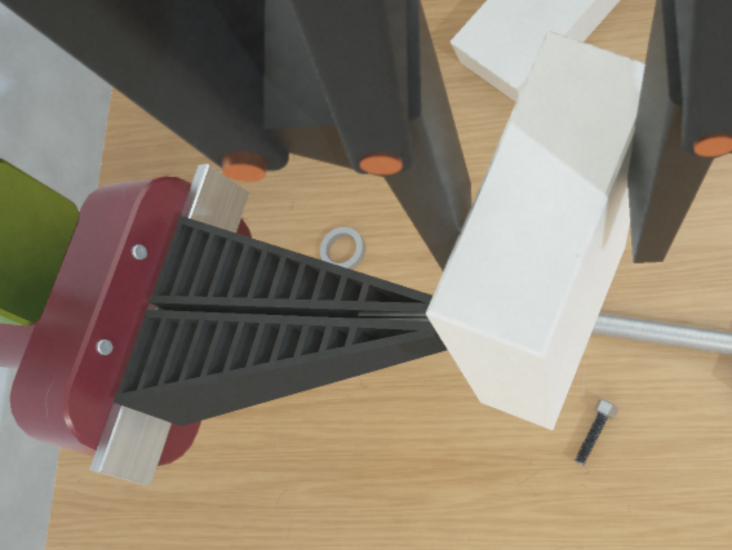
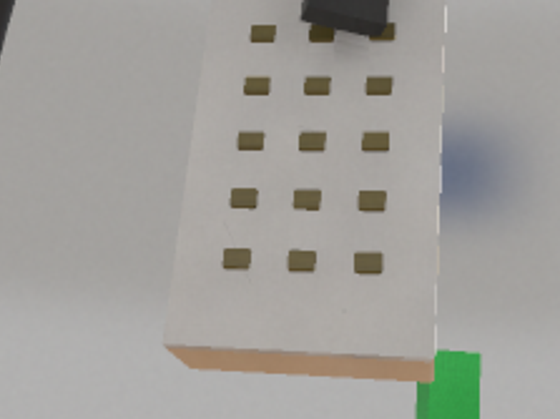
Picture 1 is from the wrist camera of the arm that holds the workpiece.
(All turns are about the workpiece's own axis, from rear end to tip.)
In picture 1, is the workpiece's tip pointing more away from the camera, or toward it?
Away
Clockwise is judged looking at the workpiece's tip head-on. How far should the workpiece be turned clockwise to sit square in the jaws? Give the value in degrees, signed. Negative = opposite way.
+24
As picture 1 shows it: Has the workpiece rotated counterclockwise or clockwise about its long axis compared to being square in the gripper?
Clockwise
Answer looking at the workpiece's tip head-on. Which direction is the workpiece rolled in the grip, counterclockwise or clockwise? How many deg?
Counterclockwise, 24°
